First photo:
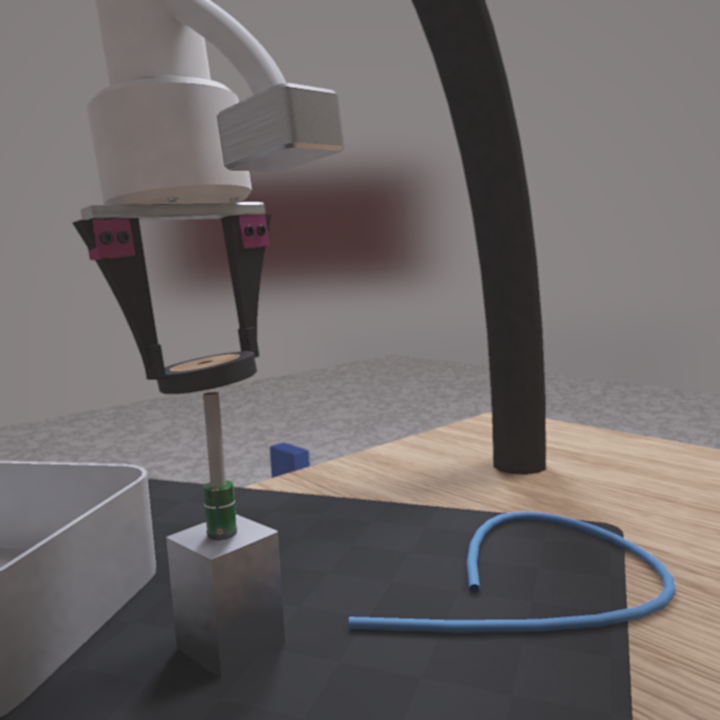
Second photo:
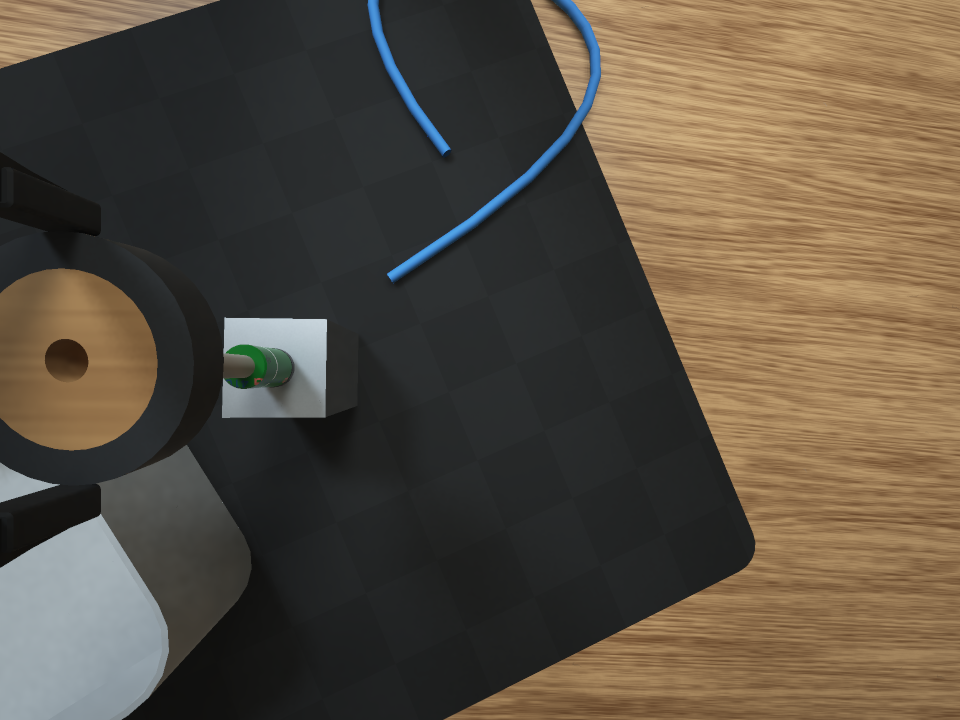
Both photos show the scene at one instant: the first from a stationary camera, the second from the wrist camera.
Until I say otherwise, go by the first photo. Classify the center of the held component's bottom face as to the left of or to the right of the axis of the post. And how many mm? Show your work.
Leading end at (209, 381), post at (210, 393)
Gap along the axis ≈ 5.6 mm
Pushed straight on, it lands at (210, 392)
Its miss has a component of 0.7 px left
Scale that way ≈ 2.03 px/mm
Offset = 0.7 / 2.03 = 0.3 mm
Answer: 0.3 mm left
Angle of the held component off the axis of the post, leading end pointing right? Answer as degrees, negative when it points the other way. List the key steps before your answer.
Leading end at (209, 381)
10 mm back along its center line: (205, 362)
If it were straight, that would be at (207, 362)
The difference has a component of 2.6 px left
At about 2.04 px/mm, that's 2.6 / 2.04 = 1.3 mm
Its rear end leans asin(1.3 / 10) = 7° that way, so its leading end points right
Answer: 7
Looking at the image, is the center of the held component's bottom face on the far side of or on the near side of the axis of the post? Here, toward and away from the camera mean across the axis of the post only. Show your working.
The first photo: leading end at (209, 381), post at (210, 393)
The second photo: leading end at (113, 357), post at (141, 362)
Let g be the gap along the axis, d the offset away from the first photo's camera, and s the offset to the right in the first photo
s ≈ -0.3 mm
In the first photo it looks 5.9 mm out along the axis: 0.98 g + 0.19 d = 5.9
In the second photo it looks 4.8 mm out along the axis: 0.57 g + 0.7 d - 0.42 s = 4.8
Solving: g = 5.6 mm, d = 2.1 mm
Answer: Far side
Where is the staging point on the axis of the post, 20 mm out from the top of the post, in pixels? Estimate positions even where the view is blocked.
(207, 354)
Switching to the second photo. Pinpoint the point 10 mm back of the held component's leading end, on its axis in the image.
(67, 360)
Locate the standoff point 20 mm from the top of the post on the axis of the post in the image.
(61, 359)
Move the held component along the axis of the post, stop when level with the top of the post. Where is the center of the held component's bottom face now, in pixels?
(132, 358)
